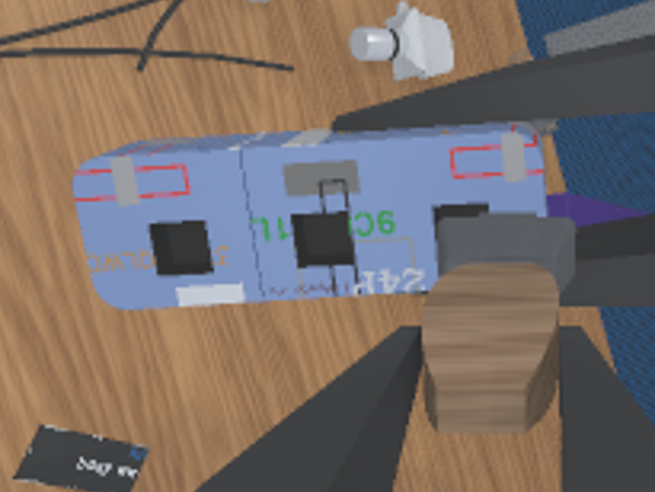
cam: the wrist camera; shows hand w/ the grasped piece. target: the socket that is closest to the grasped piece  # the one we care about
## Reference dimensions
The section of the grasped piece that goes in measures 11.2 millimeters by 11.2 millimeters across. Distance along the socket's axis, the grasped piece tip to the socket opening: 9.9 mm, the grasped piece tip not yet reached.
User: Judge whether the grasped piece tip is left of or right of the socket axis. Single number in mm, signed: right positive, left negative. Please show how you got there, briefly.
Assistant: Leading end at (508, 238), socket at (462, 231)
Gap along the axis ≈ 9.9 mm
Pushed straight in, it lands at (510, 222)
Its miss has a component of 44.3 px right
Scale that way ≈ 4.73 px/mm
Offset = 44.3 / 4.73 = 9.4 mm
Answer: 9.4
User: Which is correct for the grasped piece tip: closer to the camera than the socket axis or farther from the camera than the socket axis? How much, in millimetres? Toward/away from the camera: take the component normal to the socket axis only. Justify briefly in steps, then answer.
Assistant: Leading end at (508, 238), socket at (462, 231)
Gap along the axis ≈ 9.9 mm
Pushed straight in, it lands at (510, 222)
Its miss has a component of 19.8 px closer to the camera
Scale that way ≈ 4.47 px/mm
Offset = 19.8 / 4.47 = 4.4 mm
Answer: 4.4 mm closer
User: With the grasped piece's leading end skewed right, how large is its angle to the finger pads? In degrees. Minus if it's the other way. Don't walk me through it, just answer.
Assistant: 0
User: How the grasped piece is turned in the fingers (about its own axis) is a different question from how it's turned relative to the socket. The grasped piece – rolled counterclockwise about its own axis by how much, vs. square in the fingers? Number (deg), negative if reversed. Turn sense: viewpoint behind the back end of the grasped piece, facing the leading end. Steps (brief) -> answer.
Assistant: Across its leading end, its midline runs from (481, 238) to (534, 238)
Square in the fingers, that would run from (481, 238) to (534, 238)
So it's rolled about 0°
Answer: 0
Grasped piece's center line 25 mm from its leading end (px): (499, 291)
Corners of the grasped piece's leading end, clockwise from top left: (480, 213), (534, 212), (534, 263), (481, 263)
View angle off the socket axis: 21°
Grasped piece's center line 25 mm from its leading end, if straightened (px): (499, 291)
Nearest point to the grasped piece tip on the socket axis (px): (457, 248)
